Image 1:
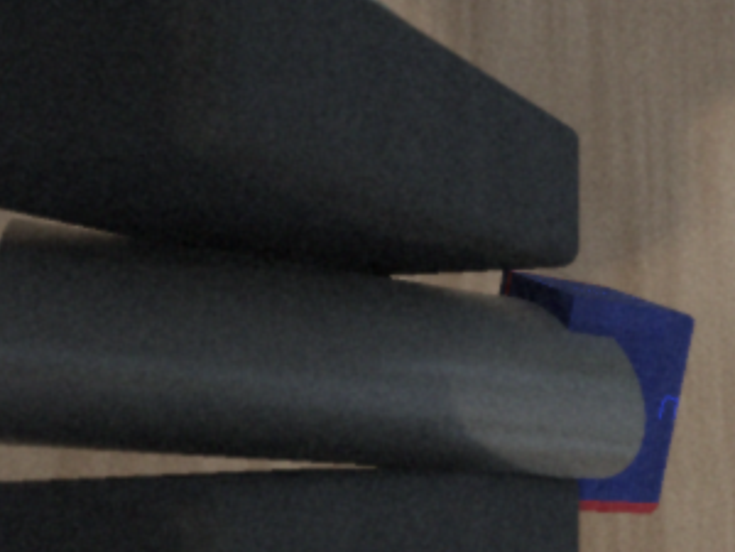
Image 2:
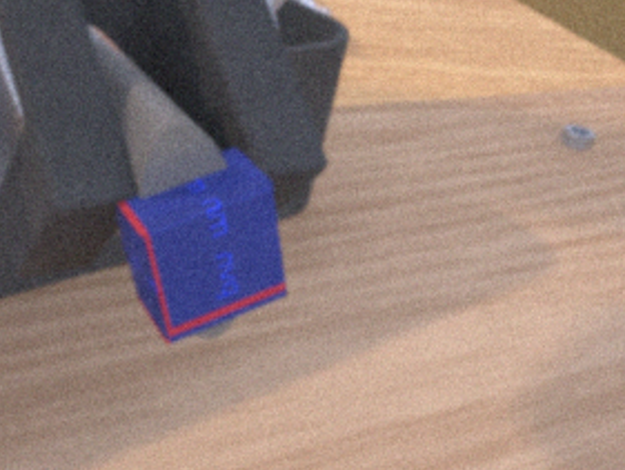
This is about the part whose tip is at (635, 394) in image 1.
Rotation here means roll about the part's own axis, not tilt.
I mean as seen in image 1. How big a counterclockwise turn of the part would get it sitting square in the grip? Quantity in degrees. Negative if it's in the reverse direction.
15

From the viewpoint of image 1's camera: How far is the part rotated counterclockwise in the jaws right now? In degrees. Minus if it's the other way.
-15

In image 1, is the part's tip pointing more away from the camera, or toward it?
away
